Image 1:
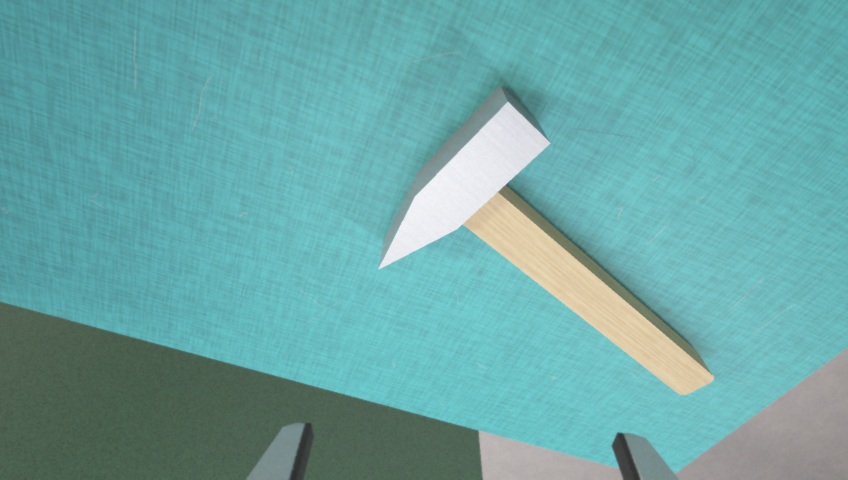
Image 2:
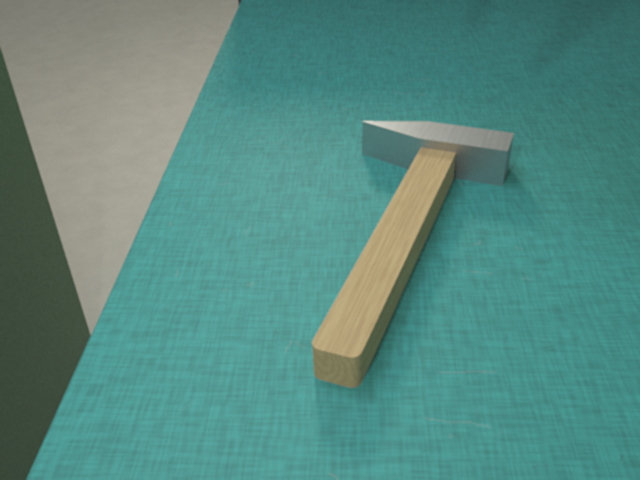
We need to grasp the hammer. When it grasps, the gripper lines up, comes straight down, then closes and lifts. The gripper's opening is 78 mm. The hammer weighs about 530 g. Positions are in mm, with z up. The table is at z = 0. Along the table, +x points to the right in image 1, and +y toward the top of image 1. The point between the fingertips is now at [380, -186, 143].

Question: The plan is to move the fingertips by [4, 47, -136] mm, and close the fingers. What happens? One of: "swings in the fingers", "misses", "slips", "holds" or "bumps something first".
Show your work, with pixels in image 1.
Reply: Open fingertips: [377, 98] and [548, 102]
Their height above the table: 8 mm
Way in: clear.
The fingers overlap it by 19 mm from their tips.
They meet a corner or a slope.
That's too steep for friction to hold.
Answer: slips

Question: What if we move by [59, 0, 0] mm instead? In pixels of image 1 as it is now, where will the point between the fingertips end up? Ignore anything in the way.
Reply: [690, 438]
